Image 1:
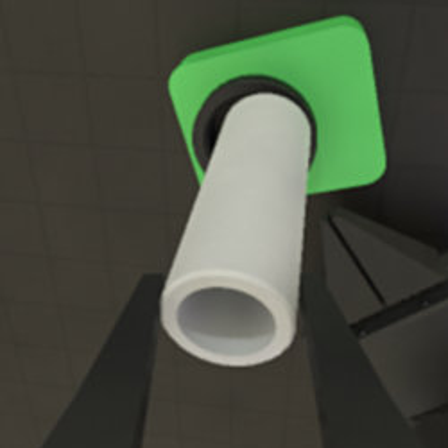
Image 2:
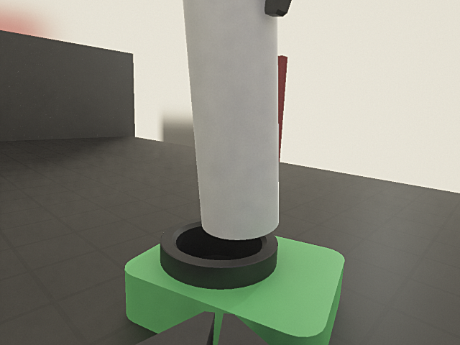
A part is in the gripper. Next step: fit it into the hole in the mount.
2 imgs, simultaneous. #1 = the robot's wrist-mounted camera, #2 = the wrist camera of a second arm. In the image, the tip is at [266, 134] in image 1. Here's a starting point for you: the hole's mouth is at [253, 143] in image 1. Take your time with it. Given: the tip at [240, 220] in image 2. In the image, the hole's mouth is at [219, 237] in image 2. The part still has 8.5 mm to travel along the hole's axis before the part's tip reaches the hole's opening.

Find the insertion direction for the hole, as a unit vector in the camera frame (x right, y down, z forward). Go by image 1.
[0.15, -0.49, 0.86]
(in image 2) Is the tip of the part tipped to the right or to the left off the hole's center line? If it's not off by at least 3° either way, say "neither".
Right
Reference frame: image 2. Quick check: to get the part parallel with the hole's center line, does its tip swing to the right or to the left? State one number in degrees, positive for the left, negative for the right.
5
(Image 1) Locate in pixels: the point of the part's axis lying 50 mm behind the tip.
[252, 200]
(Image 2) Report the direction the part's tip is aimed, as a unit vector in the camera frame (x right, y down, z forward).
[0.05, 0.96, 0.28]
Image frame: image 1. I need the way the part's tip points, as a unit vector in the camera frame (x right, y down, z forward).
[0.16, -0.59, 0.79]
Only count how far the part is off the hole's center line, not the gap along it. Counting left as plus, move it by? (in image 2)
9.8 mm
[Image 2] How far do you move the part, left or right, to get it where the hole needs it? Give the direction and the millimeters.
9.8 mm left
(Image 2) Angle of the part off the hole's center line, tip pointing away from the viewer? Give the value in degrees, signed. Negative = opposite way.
5
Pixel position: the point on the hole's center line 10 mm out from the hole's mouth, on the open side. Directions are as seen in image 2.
[220, 218]
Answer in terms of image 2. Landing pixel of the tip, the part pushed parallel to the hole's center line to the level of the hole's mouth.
[239, 236]
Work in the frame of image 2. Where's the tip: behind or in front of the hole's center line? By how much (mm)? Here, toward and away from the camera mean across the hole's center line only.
Behind, 1.5 mm
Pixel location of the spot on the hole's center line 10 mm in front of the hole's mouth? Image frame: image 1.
[251, 151]
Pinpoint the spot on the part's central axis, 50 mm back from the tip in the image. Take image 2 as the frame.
[235, 119]
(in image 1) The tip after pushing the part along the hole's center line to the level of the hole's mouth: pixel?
[267, 127]
